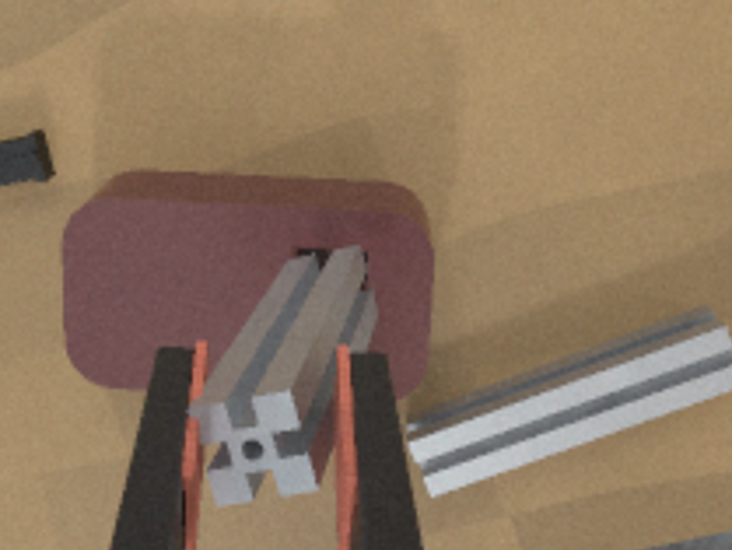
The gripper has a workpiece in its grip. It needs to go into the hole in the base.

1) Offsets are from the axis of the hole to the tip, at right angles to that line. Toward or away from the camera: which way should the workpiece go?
Away from the camera

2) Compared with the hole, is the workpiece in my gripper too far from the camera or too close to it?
It's too close to the camera.

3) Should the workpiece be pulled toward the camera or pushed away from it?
pushed

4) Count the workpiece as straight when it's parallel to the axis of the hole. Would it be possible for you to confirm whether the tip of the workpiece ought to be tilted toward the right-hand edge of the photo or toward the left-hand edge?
It ought to be tilted toward the left-hand edge.

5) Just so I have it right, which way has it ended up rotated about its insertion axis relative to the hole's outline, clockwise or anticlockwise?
Anticlockwise

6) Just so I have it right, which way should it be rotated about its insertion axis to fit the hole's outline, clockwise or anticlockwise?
Clockwise

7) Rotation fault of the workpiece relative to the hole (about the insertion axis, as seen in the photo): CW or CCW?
CCW

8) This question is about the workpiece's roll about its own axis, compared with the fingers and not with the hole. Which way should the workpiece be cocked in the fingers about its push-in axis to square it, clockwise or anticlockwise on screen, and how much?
clockwise, 17°

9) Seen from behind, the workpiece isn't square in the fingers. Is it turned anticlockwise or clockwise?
anticlockwise
